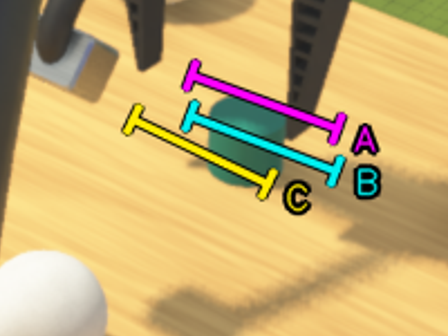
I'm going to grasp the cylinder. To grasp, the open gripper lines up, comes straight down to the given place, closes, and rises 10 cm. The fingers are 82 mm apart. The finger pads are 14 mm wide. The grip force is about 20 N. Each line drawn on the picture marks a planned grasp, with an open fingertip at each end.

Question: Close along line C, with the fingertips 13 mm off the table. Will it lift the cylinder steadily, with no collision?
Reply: No.
